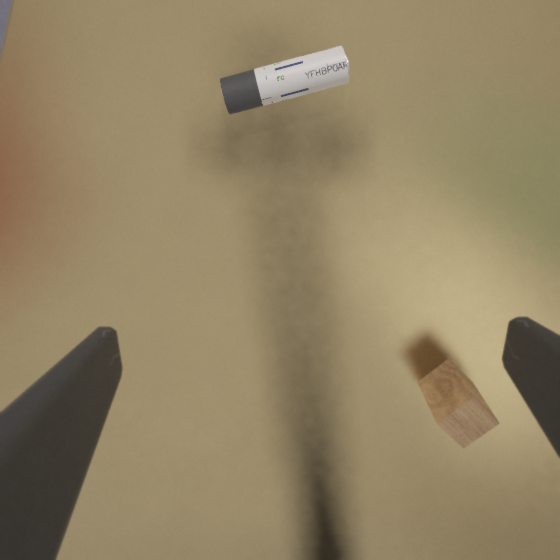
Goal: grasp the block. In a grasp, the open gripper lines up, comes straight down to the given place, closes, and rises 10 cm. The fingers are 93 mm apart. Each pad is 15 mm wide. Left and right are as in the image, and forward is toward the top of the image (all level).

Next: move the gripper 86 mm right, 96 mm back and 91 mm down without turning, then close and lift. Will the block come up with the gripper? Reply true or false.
true

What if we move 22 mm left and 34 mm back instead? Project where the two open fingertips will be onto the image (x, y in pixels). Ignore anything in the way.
(51, 463) and (400, 453)

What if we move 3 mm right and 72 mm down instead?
(179, 248) and (427, 243)
